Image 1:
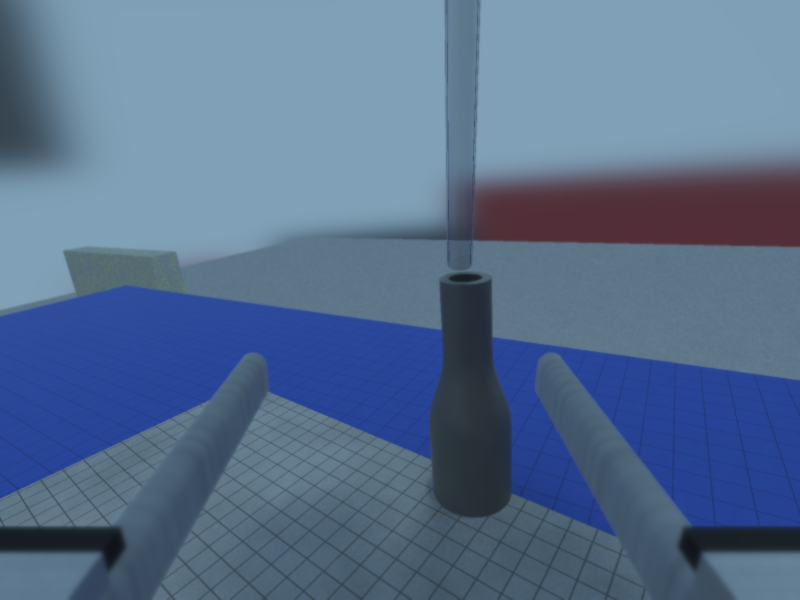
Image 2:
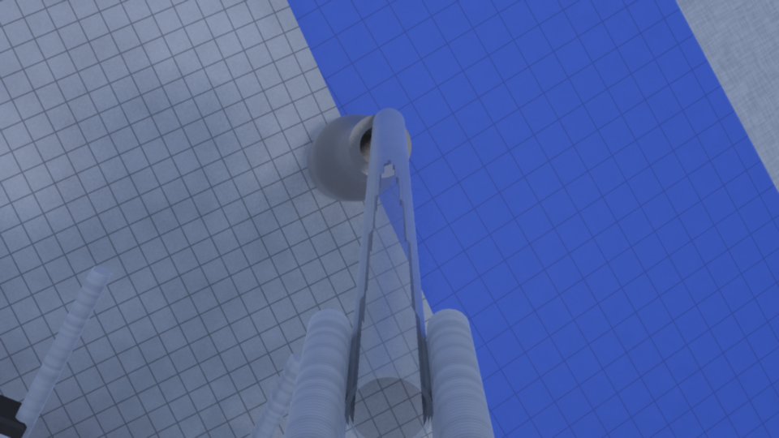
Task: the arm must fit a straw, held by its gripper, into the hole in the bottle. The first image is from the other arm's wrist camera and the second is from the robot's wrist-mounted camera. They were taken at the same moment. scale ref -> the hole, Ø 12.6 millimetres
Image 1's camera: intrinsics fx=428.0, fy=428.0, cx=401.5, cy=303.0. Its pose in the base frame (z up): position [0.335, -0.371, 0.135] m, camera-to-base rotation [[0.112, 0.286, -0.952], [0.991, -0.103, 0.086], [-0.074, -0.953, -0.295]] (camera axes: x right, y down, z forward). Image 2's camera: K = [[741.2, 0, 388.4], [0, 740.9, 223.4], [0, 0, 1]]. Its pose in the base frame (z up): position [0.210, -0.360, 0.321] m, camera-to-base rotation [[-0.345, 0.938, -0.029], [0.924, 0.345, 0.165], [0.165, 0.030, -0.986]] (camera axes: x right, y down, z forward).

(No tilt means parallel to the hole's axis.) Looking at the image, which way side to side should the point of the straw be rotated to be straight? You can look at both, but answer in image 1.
Right

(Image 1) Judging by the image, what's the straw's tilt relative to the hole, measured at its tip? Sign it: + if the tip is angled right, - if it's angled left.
-2°

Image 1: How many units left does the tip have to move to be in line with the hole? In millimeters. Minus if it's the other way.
-2.0

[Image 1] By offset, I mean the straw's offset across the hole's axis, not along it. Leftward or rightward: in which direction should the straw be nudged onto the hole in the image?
Rightward

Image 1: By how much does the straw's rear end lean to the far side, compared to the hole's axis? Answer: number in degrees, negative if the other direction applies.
-20

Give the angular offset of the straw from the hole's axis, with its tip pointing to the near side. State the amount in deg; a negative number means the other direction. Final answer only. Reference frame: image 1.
-20

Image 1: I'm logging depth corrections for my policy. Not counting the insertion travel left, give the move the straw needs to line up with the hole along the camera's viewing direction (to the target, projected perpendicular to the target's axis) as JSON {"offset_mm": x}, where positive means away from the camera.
{"offset_mm": -6.5}

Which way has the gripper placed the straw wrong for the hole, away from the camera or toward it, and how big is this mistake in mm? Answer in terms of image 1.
Away from the camera, 6.5 mm.
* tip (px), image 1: [459, 263]
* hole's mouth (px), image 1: [465, 277]
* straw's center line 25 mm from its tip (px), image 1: [460, 203]
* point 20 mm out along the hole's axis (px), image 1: [463, 224]
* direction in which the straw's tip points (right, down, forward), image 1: [0.07, 0.79, 0.60]
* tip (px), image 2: [388, 123]
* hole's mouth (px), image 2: [380, 146]
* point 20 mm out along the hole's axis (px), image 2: [391, 140]
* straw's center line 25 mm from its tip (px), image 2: [388, 142]
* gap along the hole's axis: 4.0 mm
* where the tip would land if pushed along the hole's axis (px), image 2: [386, 125]
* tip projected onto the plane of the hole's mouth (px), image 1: [459, 273]

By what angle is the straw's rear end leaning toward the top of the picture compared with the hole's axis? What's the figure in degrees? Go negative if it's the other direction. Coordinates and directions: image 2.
-18

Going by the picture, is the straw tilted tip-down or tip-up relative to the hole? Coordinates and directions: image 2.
tip-up
